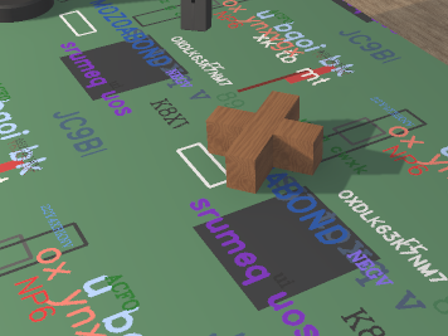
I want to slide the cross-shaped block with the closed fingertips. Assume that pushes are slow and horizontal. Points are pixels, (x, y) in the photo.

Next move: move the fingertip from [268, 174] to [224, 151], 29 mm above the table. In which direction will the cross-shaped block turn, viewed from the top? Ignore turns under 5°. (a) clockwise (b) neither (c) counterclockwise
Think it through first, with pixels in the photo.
In the photo, it goes mostly left.
The center of mass is at [264, 139]. Projected to the push's height, it's at [264, 127].
The push's line passes below the center of mass.
Pushing left, below the center of mass, turns it clockwise.
Answer: a
